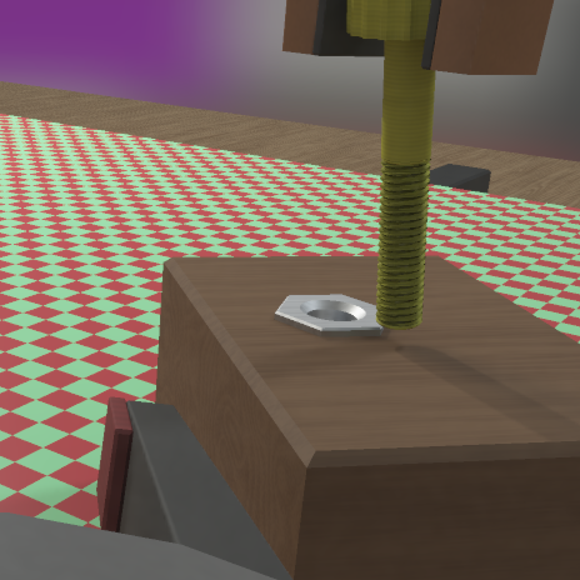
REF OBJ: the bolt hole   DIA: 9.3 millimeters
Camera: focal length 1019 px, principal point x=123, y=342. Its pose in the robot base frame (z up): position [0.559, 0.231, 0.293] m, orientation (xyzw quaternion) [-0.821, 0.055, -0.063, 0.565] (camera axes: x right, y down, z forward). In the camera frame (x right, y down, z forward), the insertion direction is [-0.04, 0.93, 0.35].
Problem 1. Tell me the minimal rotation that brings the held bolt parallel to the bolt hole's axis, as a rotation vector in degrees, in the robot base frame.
[-4, 8, 0]

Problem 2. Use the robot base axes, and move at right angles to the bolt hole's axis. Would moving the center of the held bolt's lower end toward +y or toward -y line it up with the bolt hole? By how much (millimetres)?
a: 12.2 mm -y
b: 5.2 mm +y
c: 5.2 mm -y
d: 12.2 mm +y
d

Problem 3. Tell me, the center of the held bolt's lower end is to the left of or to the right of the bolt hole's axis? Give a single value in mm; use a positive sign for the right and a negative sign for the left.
11.6

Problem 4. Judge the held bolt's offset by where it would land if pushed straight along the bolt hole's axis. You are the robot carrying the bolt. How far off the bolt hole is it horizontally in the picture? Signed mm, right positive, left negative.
+11.6 mm

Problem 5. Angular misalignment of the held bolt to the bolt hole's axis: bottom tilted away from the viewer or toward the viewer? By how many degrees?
Away, 6.8 degrees

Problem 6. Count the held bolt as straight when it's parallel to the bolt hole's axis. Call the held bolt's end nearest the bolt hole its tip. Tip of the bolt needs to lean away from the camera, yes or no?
No

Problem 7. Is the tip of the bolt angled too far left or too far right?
Too far right

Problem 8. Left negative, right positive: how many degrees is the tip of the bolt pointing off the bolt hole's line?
5.3°

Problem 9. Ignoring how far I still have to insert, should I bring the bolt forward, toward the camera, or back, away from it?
I should bring it back.

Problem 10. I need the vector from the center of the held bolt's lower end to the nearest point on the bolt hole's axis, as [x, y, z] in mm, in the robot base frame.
[-7.2, 12.2, 0.0]

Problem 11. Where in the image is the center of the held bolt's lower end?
x=398, y=320

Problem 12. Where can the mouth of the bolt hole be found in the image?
x=332, y=310

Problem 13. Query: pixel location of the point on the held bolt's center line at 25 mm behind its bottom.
x=404, y=180

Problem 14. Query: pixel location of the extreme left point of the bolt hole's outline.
x=307, y=307

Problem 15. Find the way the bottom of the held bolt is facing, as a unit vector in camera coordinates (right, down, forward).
[0.08, 0.90, 0.44]

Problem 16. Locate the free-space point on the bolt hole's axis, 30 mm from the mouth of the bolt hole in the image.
x=352, y=145

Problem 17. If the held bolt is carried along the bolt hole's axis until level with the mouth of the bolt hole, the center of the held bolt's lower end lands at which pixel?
x=397, y=332
